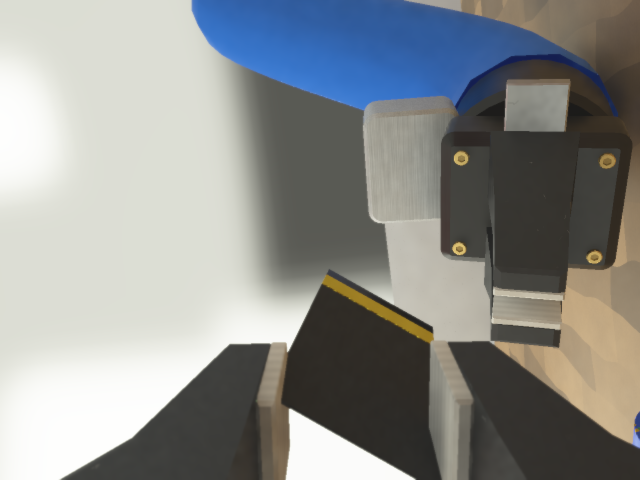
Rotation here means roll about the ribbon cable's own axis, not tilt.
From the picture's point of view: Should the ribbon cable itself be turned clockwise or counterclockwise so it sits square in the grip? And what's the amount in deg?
Counterclockwise, 29 deg
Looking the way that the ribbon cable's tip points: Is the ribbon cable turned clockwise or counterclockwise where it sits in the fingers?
Clockwise
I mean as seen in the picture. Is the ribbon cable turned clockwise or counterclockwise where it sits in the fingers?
Clockwise
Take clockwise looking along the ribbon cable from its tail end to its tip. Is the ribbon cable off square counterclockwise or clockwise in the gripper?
Clockwise
